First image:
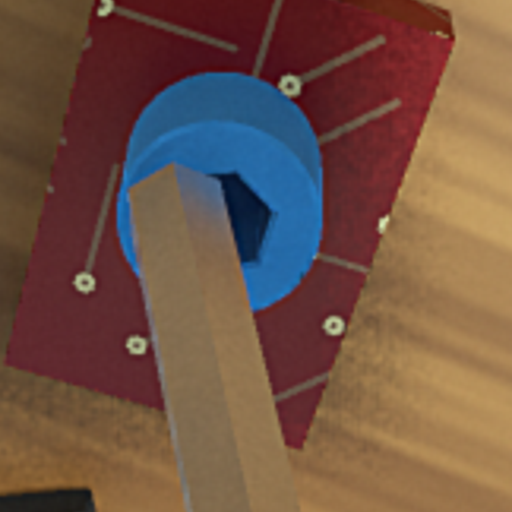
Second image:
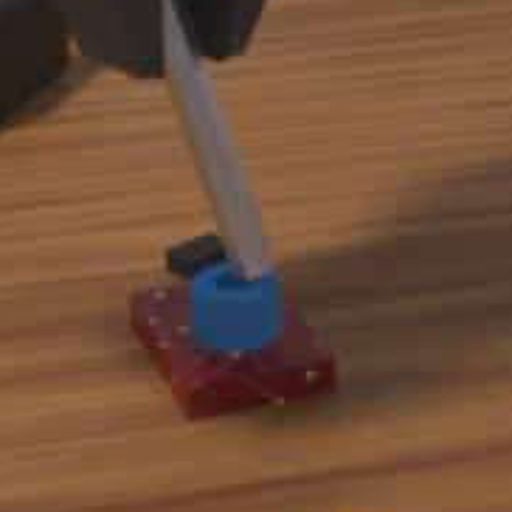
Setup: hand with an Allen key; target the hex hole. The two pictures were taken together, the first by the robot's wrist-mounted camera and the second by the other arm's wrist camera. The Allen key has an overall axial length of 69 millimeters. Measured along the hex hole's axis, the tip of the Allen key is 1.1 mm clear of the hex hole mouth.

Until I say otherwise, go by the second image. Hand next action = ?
Swing the Allen key's tail end 17 deg right and 6 deg towards the camera, pivoting on its tip. Turn it 18 deg clockwise, as seen from its tail end. Shift the Allen key 3.9 mm left. Then push it straight in.
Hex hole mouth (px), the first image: (219, 224)
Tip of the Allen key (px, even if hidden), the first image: (173, 202)
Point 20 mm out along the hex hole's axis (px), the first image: (207, 350)
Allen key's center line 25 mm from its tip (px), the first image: (227, 442)
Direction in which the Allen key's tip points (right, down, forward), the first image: [-0.18, -0.80, 0.57]
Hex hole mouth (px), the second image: (235, 279)
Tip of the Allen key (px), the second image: (257, 273)
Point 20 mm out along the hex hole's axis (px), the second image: (231, 174)
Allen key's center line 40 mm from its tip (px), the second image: (181, 63)
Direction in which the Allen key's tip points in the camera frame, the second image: [0.32, 0.92, 0.23]
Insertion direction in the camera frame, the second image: [0.02, 0.94, 0.33]
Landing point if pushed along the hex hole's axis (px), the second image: (257, 278)
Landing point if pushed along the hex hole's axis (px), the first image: (174, 196)
